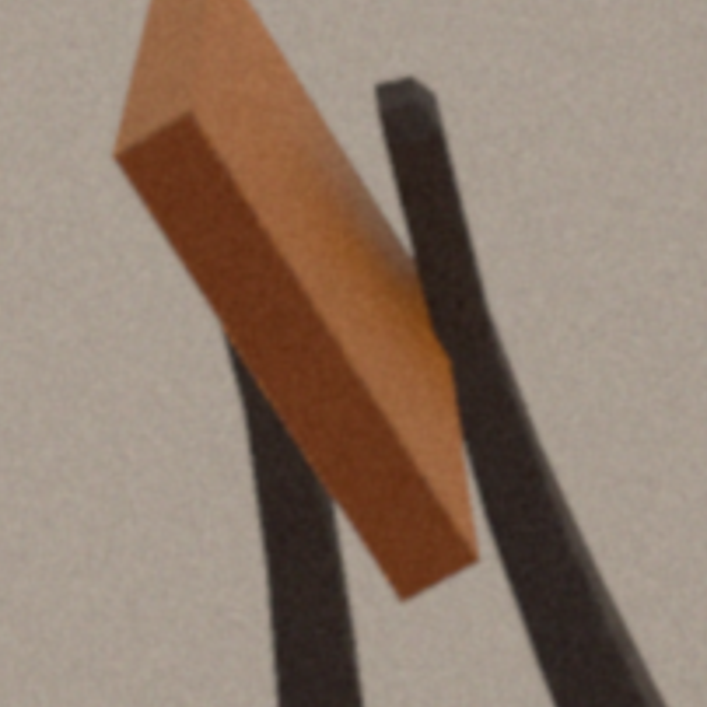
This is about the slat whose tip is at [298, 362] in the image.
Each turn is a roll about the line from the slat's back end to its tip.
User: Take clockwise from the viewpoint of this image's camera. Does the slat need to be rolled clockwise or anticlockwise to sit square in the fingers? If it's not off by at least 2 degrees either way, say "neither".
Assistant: clockwise
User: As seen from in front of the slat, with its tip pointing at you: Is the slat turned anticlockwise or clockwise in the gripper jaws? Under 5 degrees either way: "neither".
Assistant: anticlockwise
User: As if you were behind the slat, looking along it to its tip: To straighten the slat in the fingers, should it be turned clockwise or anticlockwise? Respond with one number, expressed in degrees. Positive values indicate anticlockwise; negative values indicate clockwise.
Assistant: 17
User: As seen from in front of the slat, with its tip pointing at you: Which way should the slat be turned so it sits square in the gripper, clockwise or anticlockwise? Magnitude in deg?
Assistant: 17 degrees clockwise
